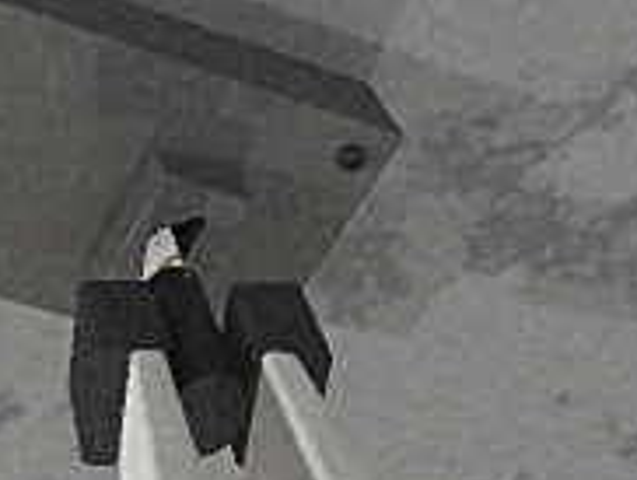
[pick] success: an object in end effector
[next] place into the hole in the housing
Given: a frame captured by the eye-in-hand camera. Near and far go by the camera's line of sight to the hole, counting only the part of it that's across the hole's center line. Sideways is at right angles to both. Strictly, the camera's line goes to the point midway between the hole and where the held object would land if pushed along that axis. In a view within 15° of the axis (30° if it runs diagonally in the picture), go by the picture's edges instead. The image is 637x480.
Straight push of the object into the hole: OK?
No. Swing the object's back end 3 deg towards the camera, pivoting on its tip. Roll it 20 deg clockwise, as seen from its back end. Shift the object 2.4 mm right and 1.2 mm away from the camera. Then guide it straight in.
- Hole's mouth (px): x=169, y=256
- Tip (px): x=153, y=263
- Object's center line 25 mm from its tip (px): x=198, y=392
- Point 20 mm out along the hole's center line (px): x=201, y=350
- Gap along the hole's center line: 2.1 mm
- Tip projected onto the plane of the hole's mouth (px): x=150, y=255
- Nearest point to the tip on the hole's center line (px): x=172, y=265
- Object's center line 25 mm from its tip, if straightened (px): x=194, y=387
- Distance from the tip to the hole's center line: 2.7 mm
